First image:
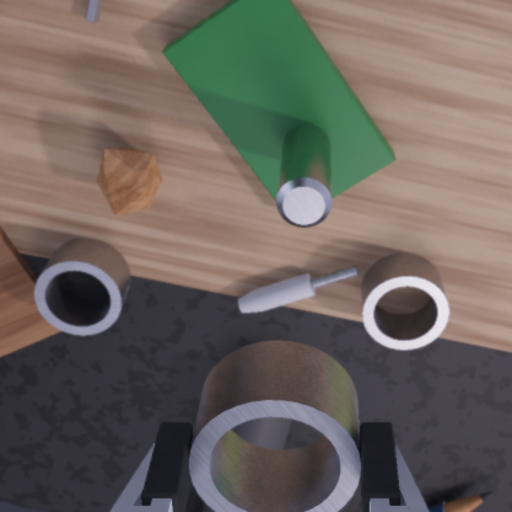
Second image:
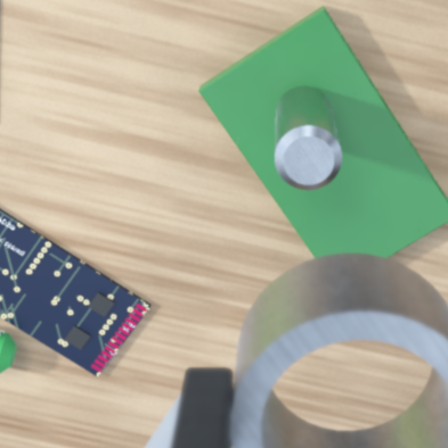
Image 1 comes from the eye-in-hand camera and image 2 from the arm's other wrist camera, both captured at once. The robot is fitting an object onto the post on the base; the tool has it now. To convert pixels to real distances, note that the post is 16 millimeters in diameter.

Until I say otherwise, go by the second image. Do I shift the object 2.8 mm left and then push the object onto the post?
Yes. It's already straight, so go ahead.
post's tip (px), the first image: (303, 205)
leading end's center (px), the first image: (279, 404)
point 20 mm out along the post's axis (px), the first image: (302, 238)
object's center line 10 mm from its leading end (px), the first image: (277, 439)
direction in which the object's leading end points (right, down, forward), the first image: [0.00, -0.46, 0.89]
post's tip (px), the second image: (308, 160)
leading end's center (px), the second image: (348, 355)
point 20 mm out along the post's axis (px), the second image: (311, 188)
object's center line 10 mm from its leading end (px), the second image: (354, 395)
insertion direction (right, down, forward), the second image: [0.01, -0.27, 0.96]
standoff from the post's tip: 89.2 mm
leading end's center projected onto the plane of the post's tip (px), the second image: (320, 161)
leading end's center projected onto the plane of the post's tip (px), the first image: (294, 205)
